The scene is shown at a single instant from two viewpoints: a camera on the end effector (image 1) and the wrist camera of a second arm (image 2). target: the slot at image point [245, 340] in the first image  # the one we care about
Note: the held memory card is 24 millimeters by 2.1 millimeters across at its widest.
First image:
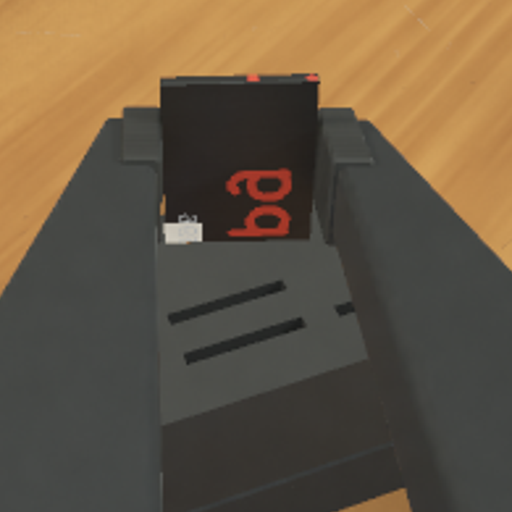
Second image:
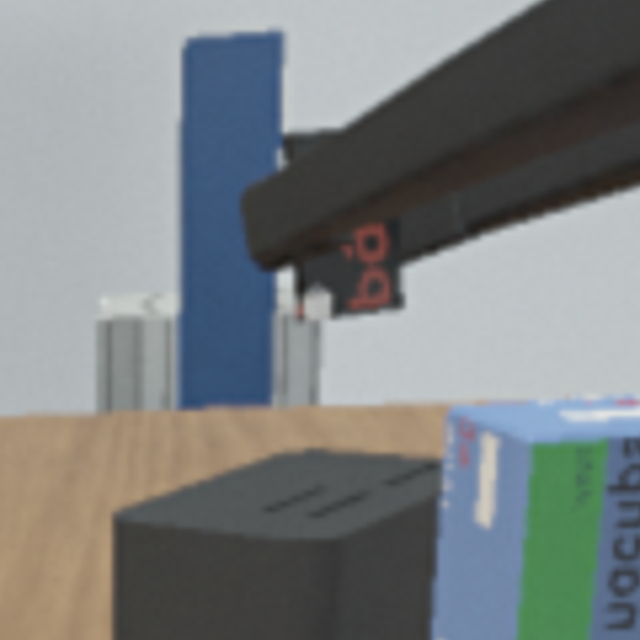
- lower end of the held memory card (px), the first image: [237, 237]
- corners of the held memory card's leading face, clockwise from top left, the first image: [165, 234], [308, 232], [310, 240], [165, 243]
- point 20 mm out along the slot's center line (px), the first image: [247, 276]
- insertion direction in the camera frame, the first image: [0.05, 0.74, 0.67]
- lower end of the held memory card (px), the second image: [351, 316]
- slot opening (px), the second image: [340, 504]
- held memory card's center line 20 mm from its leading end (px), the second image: [343, 200]
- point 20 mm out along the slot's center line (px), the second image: [345, 395]
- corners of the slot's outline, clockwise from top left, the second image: [303, 516], [363, 492], [375, 493], [316, 518]
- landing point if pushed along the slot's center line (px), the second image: [342, 508]
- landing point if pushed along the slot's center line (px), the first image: [234, 353]
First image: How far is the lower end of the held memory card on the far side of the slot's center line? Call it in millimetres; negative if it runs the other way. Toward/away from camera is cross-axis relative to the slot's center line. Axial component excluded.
-2.9
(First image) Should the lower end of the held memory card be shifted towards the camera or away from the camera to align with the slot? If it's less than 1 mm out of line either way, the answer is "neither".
away
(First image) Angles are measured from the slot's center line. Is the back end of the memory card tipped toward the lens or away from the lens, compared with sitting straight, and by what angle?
Away from the lens, 9.5°
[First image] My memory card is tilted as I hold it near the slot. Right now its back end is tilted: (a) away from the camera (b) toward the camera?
a
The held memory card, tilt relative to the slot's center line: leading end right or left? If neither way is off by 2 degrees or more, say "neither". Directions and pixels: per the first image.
neither
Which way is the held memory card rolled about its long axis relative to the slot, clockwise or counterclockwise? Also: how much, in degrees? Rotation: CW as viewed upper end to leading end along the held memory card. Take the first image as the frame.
18.7 degrees clockwise
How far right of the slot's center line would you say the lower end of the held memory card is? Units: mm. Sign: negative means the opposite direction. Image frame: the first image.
-2.0
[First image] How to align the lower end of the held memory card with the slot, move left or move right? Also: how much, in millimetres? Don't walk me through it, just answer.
2.0 mm right
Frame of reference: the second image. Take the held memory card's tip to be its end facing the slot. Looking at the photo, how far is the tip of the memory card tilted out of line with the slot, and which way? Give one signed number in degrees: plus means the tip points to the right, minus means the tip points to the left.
6.7°
